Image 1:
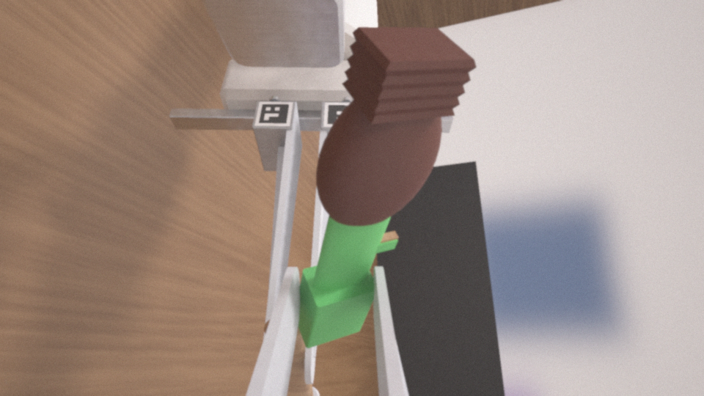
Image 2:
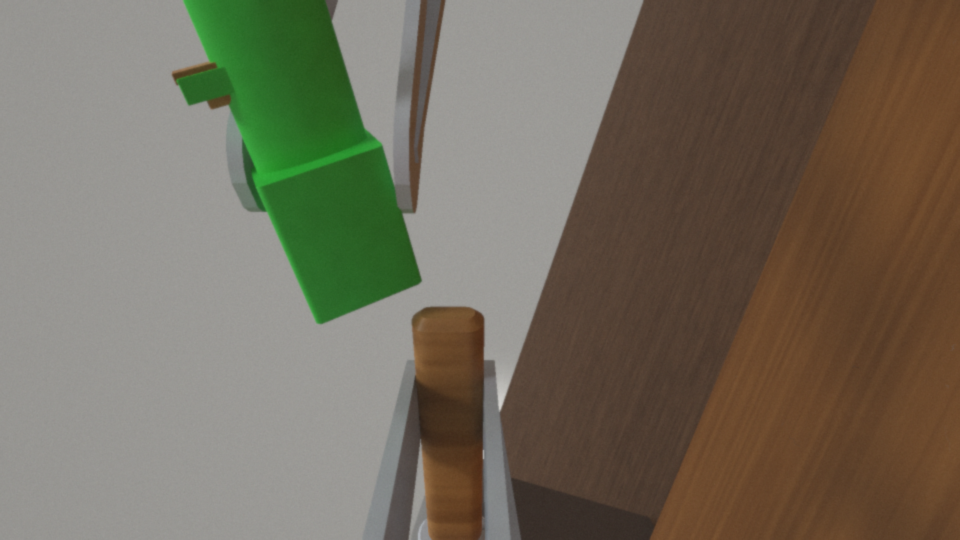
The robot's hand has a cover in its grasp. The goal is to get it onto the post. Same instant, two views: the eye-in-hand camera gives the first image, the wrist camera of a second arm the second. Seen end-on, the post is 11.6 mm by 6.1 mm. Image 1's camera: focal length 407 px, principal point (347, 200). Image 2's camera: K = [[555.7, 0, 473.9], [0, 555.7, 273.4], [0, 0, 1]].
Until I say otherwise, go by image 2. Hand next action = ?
Swing the cover's tail end 10.6° to the right, pivoting on its leading end. Roll it 24.7° clockwise, as seen from its tail end. Move the cover 12.8 mm to the right and 3.1 mm toward the viewer. Then push it straight on.
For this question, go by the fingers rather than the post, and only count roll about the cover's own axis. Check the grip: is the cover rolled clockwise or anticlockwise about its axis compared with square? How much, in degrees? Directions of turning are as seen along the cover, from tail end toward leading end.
anticlockwise, 24.1°
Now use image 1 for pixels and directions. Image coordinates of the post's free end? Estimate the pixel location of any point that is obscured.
(283, 325)
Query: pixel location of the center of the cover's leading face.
(327, 322)
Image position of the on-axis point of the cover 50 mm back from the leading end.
(365, 201)
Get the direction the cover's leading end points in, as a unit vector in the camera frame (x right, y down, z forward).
[-0.19, 0.69, 0.69]
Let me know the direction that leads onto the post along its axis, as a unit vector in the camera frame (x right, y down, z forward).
[-0.01, 0.70, 0.71]
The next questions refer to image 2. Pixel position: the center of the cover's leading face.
(362, 287)
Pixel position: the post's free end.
(447, 312)
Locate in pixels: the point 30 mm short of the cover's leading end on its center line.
(292, 94)
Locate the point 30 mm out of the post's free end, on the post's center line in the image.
(441, 124)
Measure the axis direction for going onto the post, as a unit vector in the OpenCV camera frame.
[0.00, 0.83, 0.55]
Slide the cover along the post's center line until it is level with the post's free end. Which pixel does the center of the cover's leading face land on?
(365, 308)
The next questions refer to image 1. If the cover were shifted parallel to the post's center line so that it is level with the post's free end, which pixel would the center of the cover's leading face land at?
(327, 329)
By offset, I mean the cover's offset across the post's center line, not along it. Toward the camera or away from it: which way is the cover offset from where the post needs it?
Toward
